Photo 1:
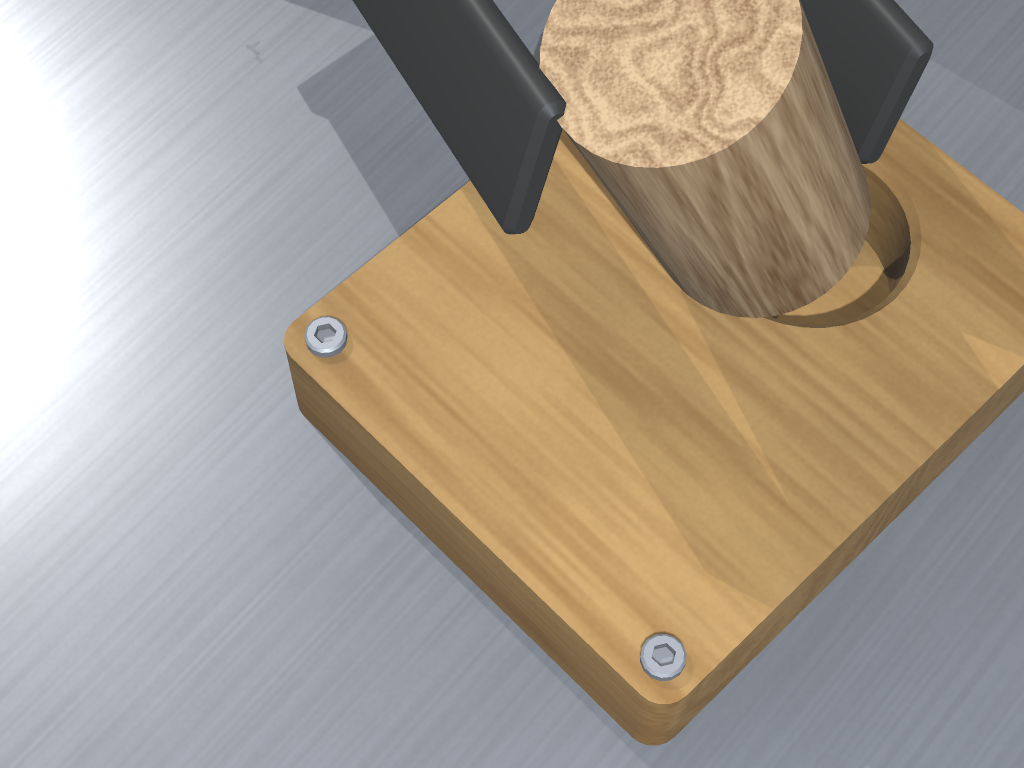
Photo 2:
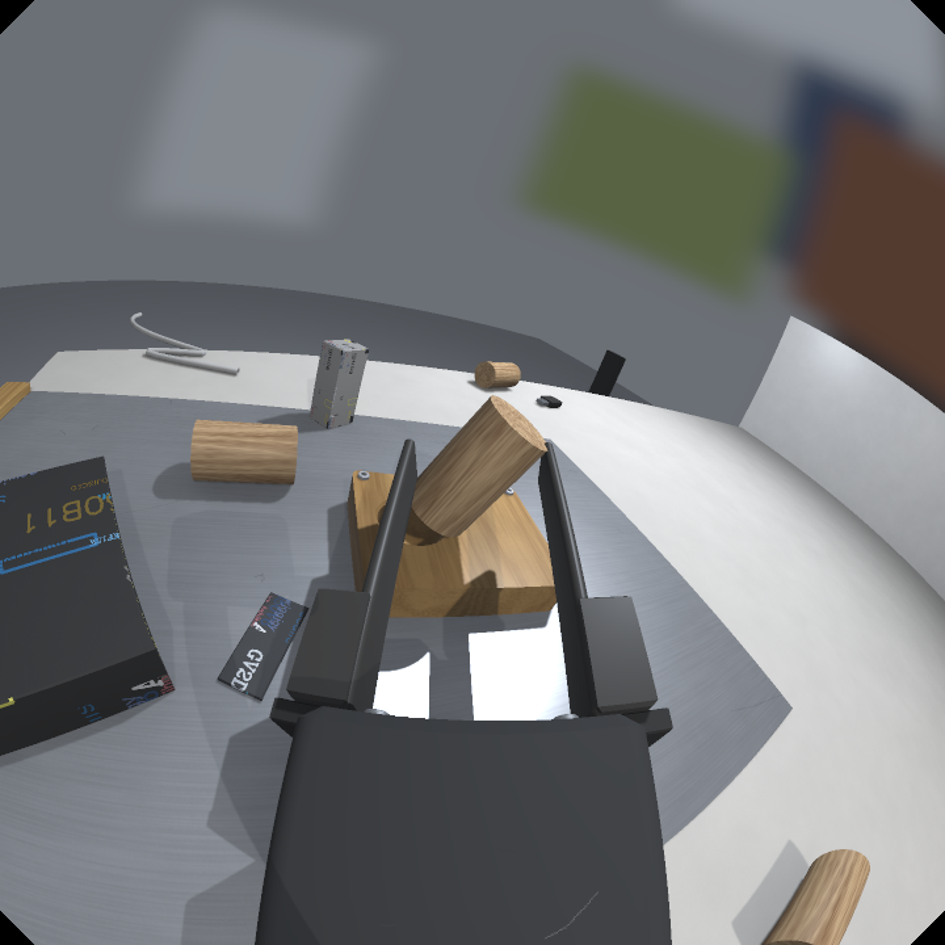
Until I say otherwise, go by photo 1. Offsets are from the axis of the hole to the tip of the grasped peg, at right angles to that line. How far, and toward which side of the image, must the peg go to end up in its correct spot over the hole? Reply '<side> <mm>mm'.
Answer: right 6.9mm
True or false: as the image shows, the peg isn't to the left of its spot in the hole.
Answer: False
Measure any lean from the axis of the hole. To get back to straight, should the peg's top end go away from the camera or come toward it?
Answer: Away
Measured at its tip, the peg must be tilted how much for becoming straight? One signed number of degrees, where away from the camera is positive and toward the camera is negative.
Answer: -15°
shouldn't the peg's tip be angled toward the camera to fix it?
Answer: yes
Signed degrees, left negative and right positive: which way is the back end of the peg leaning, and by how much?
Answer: -16°
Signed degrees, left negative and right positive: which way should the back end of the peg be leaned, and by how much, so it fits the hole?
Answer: +16°
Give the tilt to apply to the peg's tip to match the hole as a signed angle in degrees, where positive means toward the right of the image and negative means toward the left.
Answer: -16°
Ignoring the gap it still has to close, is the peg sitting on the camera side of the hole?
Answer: Yes
